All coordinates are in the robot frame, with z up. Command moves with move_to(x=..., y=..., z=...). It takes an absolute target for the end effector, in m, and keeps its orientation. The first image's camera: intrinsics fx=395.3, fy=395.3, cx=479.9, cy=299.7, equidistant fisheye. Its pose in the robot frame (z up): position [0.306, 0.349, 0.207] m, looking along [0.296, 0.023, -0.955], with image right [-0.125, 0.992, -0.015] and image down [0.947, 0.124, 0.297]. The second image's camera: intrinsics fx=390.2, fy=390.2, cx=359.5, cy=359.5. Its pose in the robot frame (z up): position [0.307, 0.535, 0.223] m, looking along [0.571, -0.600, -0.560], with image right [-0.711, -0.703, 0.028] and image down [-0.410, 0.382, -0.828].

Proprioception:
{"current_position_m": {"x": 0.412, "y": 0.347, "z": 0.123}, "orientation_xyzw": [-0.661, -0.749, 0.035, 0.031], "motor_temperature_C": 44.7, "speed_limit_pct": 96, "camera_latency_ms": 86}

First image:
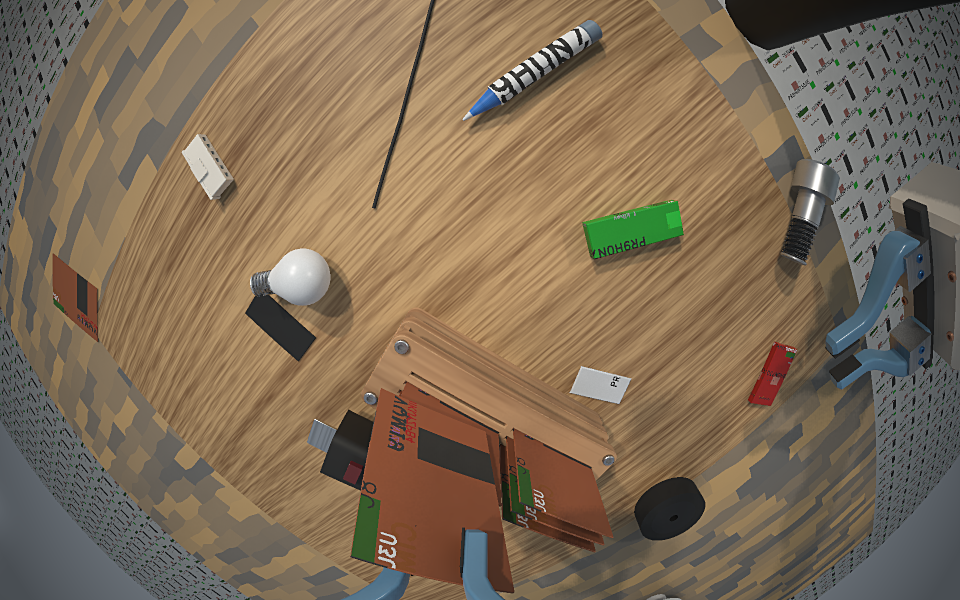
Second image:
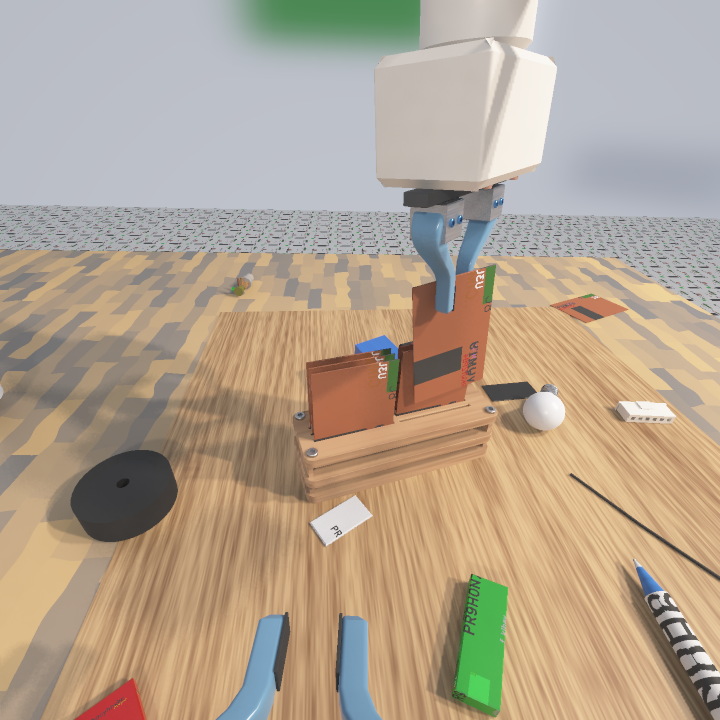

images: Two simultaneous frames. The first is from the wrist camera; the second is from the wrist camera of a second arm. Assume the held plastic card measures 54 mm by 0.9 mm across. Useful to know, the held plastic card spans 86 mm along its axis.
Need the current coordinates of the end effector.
{"x": 0.412, "y": 0.347, "z": 0.123}

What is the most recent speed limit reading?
96%

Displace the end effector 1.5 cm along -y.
move_to(x=0.412, y=0.332, z=0.123)

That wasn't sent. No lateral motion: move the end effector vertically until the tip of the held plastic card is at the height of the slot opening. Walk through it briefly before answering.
Now at {"x": 0.412, "y": 0.347, "z": 0.123}
Move by {"x": 0.000, "y": 0.000, "z": -0.014}
x: 0.412 + 0.000 = 0.412
y: 0.347 + 0.000 = 0.347
z: 0.123 - 0.014 = 0.109
Final answer: move_to(x=0.412, y=0.347, z=0.109)
